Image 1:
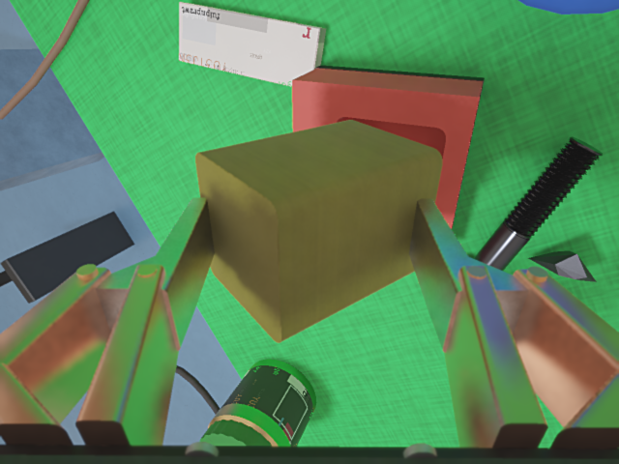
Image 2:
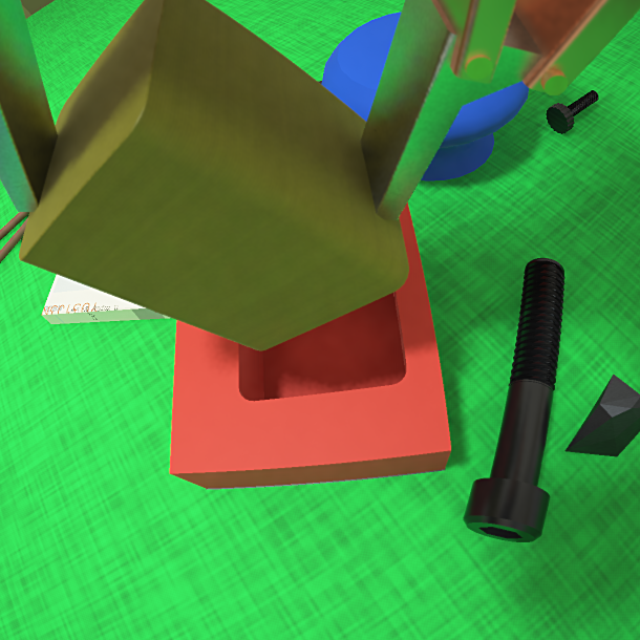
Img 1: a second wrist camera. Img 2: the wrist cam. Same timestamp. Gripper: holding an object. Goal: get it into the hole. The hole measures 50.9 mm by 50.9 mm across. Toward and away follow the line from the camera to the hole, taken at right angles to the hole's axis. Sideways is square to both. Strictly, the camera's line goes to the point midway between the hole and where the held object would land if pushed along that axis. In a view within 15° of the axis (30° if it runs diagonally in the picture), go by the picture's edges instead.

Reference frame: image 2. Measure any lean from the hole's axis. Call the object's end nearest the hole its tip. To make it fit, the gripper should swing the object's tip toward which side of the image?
Left
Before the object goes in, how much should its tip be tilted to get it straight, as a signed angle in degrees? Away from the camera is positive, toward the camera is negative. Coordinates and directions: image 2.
+9°
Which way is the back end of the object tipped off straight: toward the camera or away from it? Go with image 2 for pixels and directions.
The back end is tipped away from the camera.
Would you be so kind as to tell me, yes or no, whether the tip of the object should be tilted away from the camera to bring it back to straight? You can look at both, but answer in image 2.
Yes
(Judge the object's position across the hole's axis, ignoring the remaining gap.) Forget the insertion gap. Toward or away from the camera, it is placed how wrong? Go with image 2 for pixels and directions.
Too far away from the camera
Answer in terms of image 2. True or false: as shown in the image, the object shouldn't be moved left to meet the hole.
False
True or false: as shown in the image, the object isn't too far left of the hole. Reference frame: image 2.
True
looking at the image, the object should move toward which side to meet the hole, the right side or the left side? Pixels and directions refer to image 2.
the left side
